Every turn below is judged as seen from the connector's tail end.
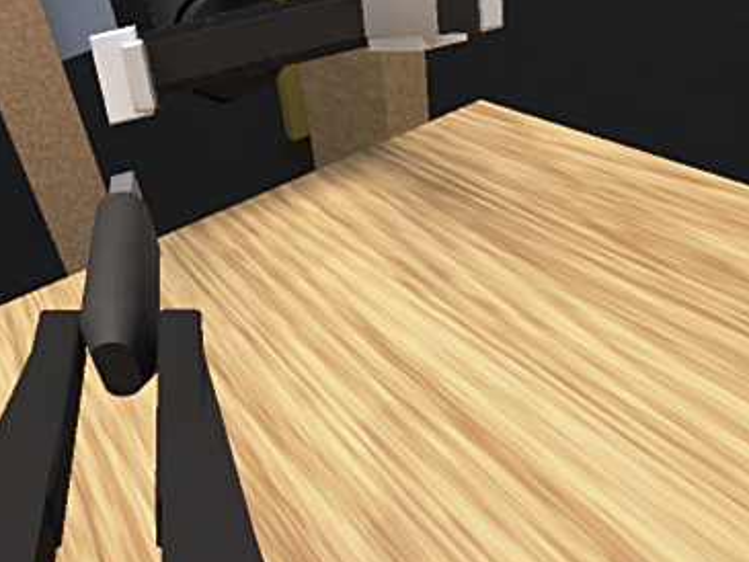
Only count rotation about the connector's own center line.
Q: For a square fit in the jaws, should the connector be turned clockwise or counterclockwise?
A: clockwise
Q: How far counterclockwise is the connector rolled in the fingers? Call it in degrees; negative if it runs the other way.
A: 15.7
